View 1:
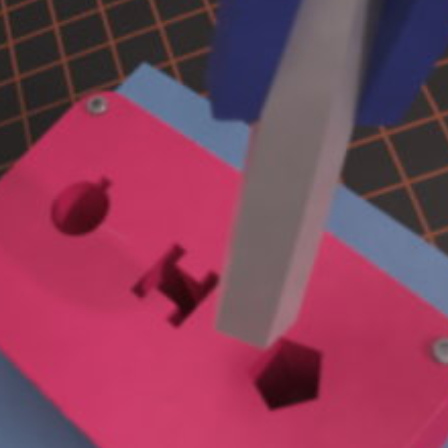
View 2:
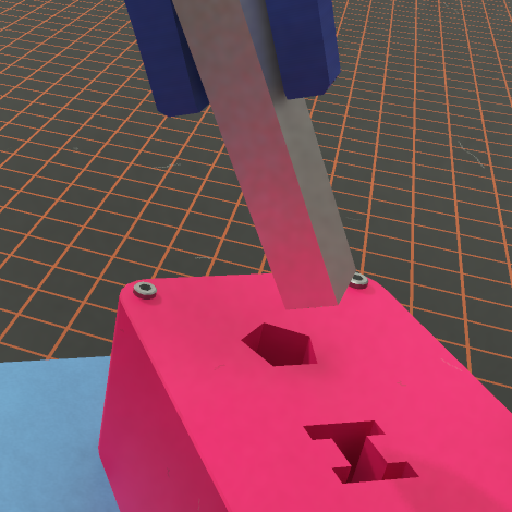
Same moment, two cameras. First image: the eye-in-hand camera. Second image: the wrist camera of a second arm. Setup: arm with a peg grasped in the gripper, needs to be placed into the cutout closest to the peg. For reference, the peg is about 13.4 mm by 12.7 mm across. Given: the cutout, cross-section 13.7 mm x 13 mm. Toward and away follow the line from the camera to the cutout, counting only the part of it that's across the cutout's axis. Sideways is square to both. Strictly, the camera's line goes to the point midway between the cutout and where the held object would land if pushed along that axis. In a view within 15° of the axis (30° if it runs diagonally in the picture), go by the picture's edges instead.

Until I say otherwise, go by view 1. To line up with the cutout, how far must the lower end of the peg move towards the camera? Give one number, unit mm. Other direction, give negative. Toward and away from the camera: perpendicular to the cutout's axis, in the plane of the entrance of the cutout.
+5
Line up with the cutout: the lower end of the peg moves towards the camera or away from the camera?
towards
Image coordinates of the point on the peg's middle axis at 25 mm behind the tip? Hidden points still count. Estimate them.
(282, 194)
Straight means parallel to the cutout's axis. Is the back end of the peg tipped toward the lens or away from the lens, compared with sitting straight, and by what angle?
Away from the lens, 15°
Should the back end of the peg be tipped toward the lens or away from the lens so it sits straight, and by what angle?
Toward the lens, 15°
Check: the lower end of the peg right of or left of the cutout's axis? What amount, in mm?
3 mm left
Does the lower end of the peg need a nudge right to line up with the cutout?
yes
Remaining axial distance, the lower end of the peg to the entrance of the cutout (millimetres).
16 mm
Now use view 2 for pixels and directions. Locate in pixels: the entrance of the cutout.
(280, 345)
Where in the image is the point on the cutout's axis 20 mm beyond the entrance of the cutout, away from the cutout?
(304, 250)
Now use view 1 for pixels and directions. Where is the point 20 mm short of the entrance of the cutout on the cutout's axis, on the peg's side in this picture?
(273, 330)
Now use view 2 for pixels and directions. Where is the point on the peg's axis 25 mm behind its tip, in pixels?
(275, 169)
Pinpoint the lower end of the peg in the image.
(314, 287)
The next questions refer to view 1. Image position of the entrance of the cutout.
(287, 373)
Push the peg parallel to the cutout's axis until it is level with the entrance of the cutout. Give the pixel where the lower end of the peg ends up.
(263, 354)
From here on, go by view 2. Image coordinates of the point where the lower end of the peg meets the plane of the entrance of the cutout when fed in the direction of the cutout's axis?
(294, 363)
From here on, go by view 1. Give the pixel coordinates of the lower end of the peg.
(250, 319)
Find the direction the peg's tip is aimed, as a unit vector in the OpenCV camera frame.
[0.00, 0.74, 0.68]
